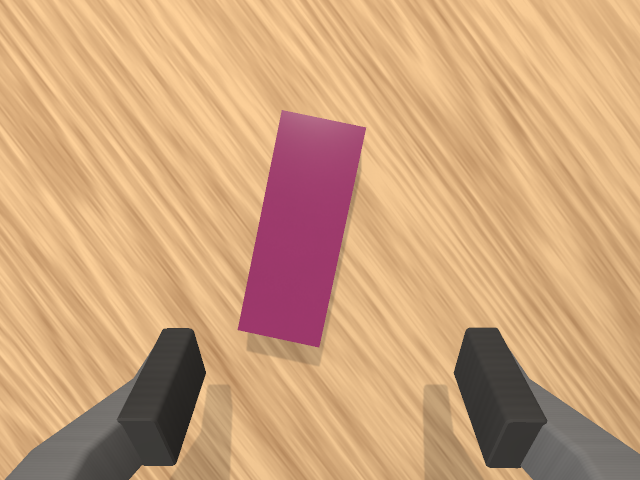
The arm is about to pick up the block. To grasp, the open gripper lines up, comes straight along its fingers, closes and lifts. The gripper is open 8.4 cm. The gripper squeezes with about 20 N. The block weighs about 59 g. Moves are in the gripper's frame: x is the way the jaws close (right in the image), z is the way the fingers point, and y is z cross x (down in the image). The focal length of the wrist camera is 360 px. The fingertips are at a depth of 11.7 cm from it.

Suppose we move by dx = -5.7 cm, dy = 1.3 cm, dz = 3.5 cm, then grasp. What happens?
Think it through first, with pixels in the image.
Open fingertips: (100, 307) and (294, 306)
Their height above the table: 1.2 cm
Way in: a finger hits the block at (317, 347).
Answer: A finger hits the block on the way in.

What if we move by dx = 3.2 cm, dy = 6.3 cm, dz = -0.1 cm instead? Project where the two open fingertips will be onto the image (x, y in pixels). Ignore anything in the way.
(305, 455) and (509, 457)

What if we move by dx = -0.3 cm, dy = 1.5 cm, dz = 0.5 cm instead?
(204, 368) and (436, 368)
